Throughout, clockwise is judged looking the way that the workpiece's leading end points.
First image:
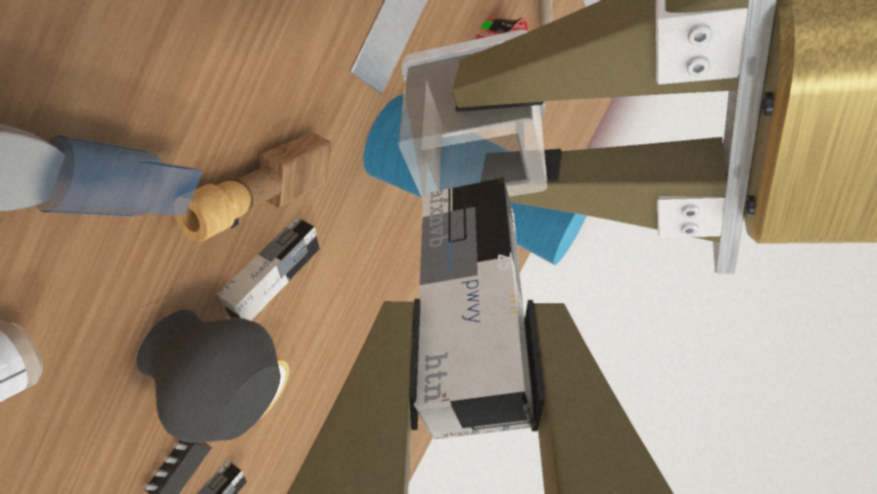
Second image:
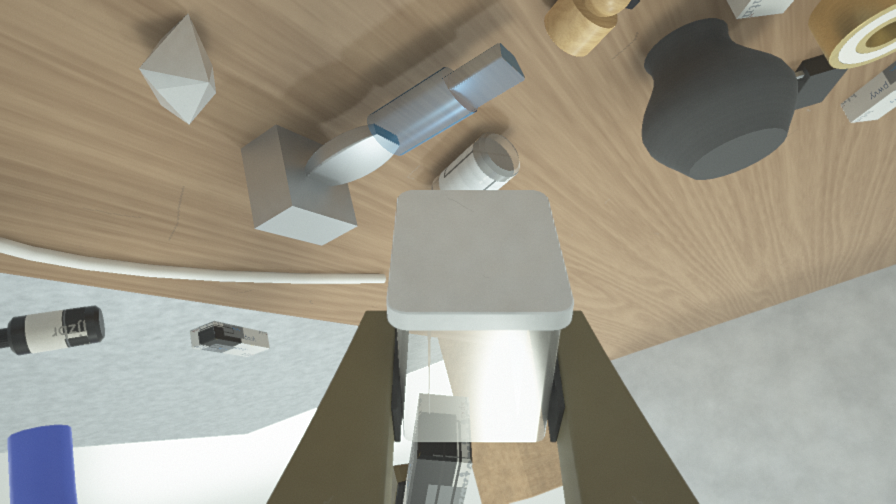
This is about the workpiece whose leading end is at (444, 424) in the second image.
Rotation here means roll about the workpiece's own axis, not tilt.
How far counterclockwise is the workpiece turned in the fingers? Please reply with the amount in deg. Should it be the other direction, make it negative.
15

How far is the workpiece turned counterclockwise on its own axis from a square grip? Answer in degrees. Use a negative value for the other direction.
15
